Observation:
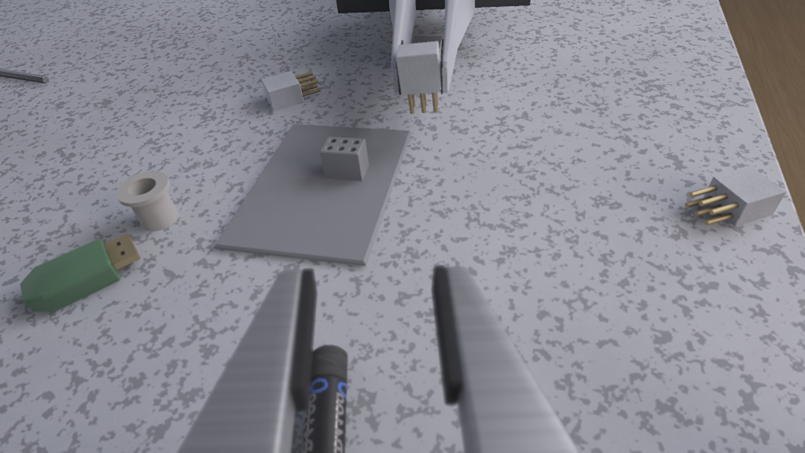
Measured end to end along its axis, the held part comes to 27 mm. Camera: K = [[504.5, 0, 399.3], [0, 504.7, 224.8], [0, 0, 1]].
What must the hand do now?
Tilt the held part's top 3.5 degrees to the right, pivoting on its lower end. Turn it 7.1 degrees clockwise, as seen from its top. Shift the held part 36.2 mm to the left and 17.2 mm toward the viewer. Then slide it straight in.
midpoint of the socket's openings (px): (342, 144)
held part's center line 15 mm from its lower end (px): (420, 77)
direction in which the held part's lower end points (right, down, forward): [0.14, 0.71, 0.69]
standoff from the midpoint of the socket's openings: 2.2 mm
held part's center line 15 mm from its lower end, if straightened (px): (422, 77)
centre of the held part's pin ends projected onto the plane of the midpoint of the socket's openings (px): (424, 113)
